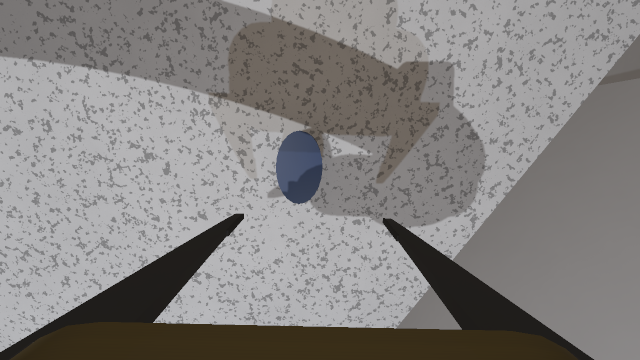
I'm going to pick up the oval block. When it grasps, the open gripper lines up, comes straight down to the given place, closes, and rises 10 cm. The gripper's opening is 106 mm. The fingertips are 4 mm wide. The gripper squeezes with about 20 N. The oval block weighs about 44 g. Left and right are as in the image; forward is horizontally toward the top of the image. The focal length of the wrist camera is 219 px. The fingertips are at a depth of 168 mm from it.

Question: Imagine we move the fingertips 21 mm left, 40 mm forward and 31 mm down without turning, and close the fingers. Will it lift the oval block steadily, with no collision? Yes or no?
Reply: Yes

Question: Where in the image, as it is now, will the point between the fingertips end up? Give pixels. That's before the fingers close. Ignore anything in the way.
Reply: [289, 161]
